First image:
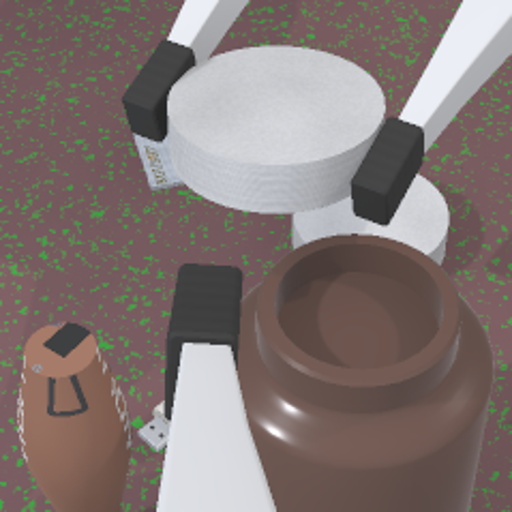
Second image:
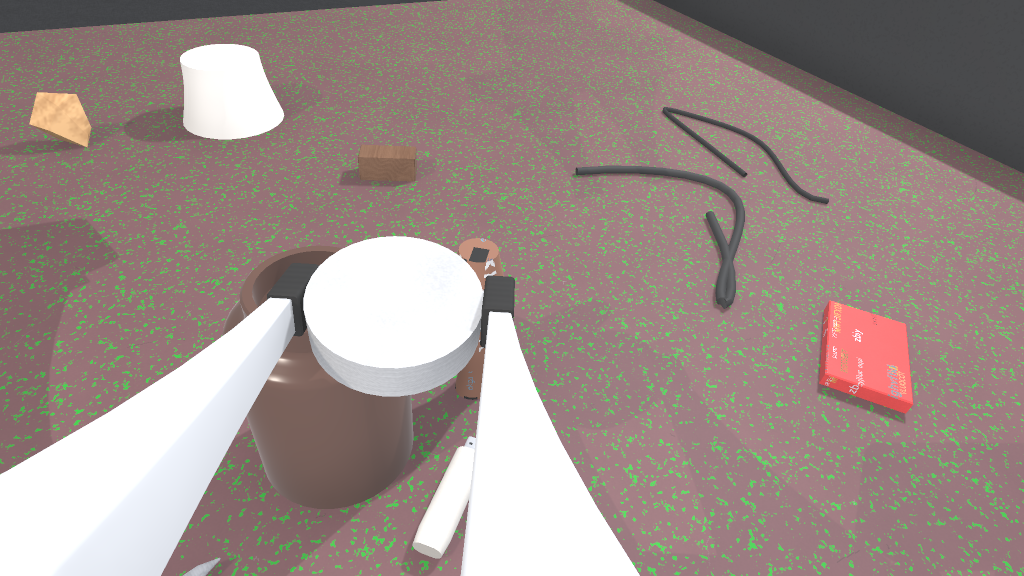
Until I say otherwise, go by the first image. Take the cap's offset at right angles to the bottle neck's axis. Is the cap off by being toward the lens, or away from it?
Away from the lens, 35.6 mm.

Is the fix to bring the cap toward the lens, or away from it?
Toward the lens, 35.6 mm.

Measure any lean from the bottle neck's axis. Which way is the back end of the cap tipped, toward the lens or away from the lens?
Away from the lens

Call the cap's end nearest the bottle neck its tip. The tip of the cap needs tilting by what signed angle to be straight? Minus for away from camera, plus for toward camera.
-7°

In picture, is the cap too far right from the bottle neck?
No

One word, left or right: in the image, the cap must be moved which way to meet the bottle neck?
right
